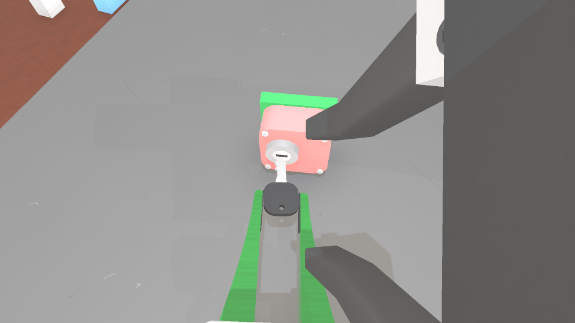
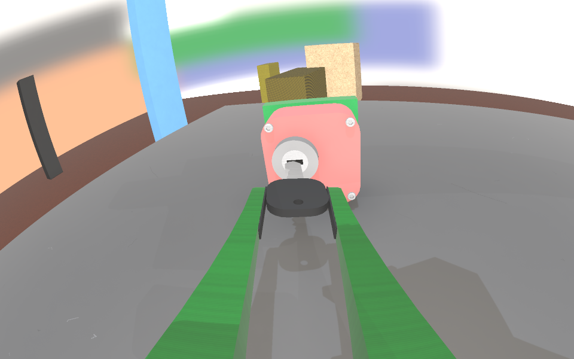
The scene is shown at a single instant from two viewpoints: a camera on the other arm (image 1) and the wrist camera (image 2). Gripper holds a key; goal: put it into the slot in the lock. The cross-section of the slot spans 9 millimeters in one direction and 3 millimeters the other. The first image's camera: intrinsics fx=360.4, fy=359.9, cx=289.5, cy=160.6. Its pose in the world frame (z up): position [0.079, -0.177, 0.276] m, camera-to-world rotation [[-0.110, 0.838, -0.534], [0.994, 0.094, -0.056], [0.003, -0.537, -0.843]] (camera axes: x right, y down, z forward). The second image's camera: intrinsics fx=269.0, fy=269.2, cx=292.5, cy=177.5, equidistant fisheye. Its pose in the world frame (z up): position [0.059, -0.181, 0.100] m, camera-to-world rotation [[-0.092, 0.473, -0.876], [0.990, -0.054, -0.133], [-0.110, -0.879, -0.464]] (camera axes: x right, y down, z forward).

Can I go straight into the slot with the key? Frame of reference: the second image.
Not yet. Tilt the key's tail end 8° to the left and 3° away from the viewer, pivoting on its tip. Roll it 6° anticlockwise, as seen from its tail end. Move the key 1.4 mm to the right and 1.2 mm away from the viewer. Then slide it straight in.
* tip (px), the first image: (279, 159)
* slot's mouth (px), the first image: (281, 155)
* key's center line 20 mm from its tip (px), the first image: (280, 182)
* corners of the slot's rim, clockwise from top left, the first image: (276, 154), (287, 155), (287, 157), (276, 156)
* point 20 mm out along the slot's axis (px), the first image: (278, 177)
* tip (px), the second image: (291, 163)
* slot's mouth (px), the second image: (294, 162)
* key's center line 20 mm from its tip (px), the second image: (294, 180)
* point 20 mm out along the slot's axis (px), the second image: (291, 179)
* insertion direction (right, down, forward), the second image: [0.09, -0.47, 0.88]
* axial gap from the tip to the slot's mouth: 4.8 mm
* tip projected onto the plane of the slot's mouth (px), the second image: (292, 160)
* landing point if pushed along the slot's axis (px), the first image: (280, 154)
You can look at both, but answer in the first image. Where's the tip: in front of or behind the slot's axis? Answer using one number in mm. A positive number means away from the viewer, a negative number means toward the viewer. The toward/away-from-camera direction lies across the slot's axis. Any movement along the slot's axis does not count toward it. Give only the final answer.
-1.4
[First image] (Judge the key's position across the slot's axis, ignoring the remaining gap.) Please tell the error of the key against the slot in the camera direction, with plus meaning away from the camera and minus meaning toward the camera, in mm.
-1.4 mm
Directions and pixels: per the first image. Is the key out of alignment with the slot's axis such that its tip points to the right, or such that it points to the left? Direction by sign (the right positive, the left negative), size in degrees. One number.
-9
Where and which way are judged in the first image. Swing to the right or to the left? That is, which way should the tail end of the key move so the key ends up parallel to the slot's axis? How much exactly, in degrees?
9° left
